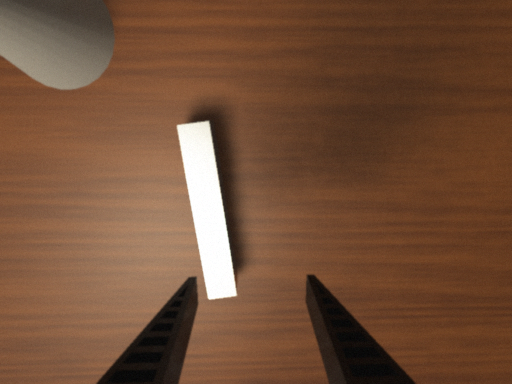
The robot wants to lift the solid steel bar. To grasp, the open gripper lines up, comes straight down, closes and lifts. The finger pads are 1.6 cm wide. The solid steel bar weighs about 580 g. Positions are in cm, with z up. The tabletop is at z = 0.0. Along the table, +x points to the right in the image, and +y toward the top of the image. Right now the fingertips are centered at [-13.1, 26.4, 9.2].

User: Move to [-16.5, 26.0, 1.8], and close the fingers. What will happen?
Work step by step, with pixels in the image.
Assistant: Open fingertips: [167, 240] and [242, 239]
Their height above the table: 1.8 cm
Way in: clear.
The fingers overlap it by 1.1 cm from their tips.
Width at the pads: 2.0 cm
Once gripped, the pads press on it head-on.
Weight: about 580 g
Center of mass: [211, 210], 2.2 cm horizontally from the middle of where it's gripped
The pads can hold that.
Answer: It's held firmly, and lifts cleanly.
